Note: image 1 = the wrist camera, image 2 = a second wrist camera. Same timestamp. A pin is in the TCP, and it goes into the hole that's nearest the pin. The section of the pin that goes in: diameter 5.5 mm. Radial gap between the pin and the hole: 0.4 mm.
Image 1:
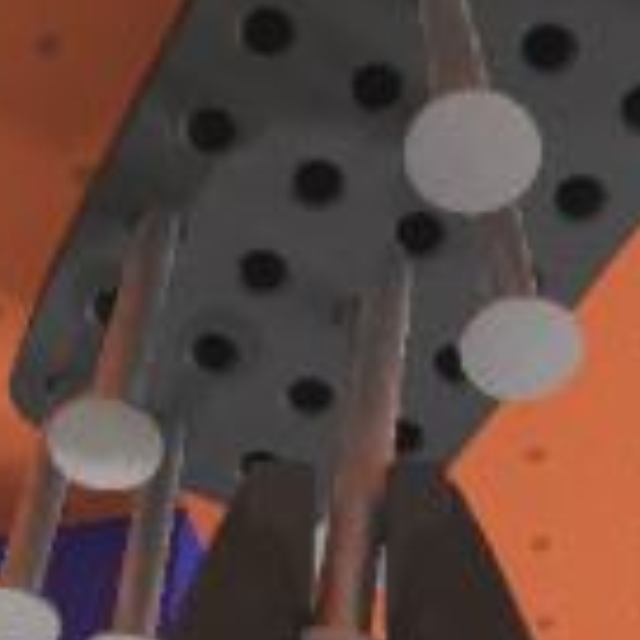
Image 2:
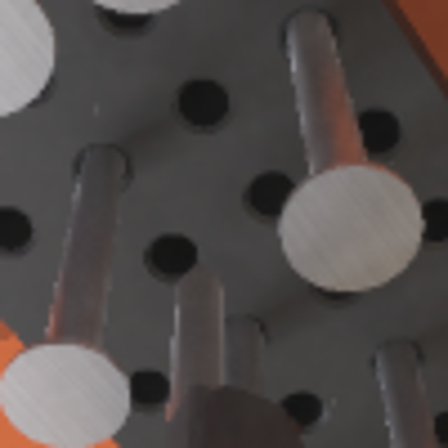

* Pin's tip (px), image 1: (395,237)
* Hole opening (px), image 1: (418,236)
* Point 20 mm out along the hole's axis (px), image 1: (425,316)
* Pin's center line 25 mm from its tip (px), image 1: (379,354)
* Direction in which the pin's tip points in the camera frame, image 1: [0.10, -0.70, 0.71]
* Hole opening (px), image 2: (174,258)
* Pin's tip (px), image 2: (200,263)
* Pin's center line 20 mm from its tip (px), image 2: (198,336)
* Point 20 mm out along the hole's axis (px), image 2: (170,345)
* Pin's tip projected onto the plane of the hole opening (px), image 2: (201,245)
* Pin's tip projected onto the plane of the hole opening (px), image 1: (394,221)
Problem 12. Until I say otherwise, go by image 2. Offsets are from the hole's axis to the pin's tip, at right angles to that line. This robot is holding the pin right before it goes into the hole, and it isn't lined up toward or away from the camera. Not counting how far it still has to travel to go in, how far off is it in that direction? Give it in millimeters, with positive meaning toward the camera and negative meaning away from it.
+2 mm
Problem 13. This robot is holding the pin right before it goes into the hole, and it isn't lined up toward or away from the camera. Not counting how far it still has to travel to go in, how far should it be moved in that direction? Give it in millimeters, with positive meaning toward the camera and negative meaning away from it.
-2 mm
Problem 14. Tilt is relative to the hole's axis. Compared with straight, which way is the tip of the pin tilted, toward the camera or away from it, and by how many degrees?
Away from the camera, 7°
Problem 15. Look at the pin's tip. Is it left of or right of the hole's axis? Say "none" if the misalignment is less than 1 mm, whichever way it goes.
Right
